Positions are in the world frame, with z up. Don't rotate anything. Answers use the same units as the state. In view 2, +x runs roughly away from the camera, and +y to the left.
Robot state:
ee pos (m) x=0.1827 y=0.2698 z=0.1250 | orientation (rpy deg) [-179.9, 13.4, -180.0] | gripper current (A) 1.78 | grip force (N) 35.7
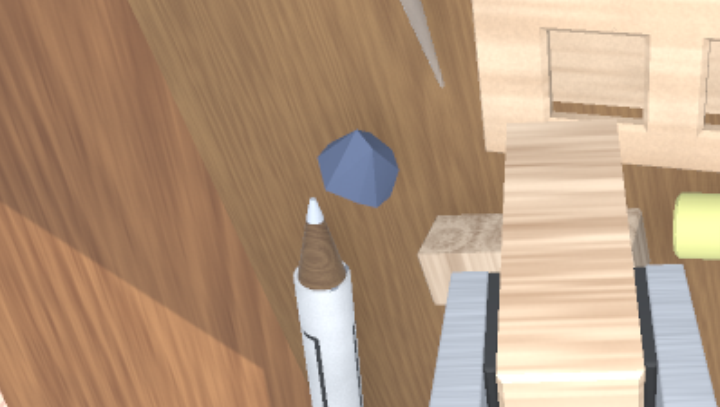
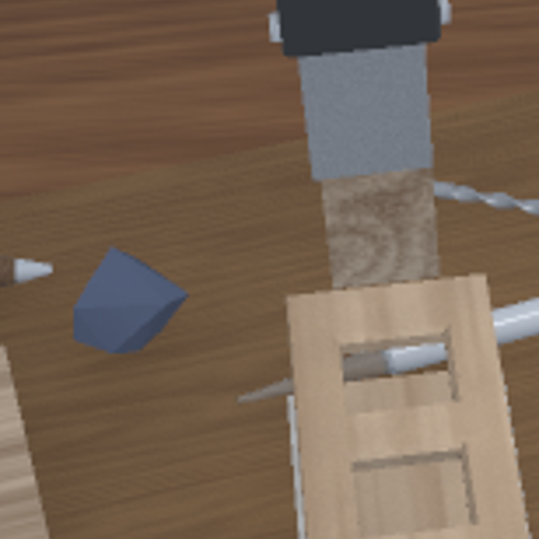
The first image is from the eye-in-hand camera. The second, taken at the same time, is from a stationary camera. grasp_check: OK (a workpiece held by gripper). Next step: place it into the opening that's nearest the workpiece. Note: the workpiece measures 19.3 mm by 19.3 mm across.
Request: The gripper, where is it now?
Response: x=0.1827 y=0.2698 z=0.1250

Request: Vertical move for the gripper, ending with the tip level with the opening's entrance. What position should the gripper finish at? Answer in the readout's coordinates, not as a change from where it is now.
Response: x=0.1827 y=0.2698 z=0.0942
